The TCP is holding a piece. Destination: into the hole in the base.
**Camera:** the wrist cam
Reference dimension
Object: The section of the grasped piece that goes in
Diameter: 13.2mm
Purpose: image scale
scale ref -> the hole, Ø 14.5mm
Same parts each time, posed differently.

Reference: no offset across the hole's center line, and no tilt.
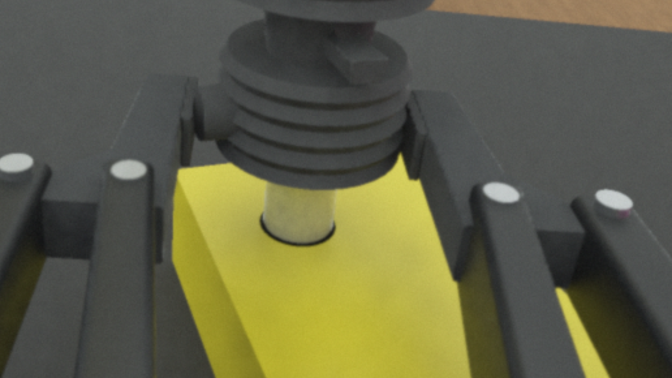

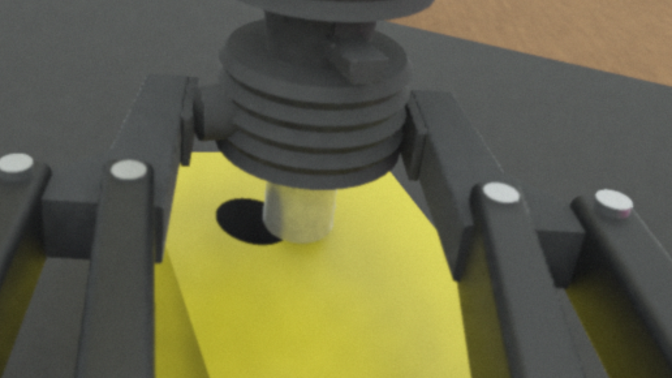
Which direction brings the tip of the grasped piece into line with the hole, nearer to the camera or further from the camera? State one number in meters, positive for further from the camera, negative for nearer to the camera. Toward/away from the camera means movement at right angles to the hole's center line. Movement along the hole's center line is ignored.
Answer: -0.002
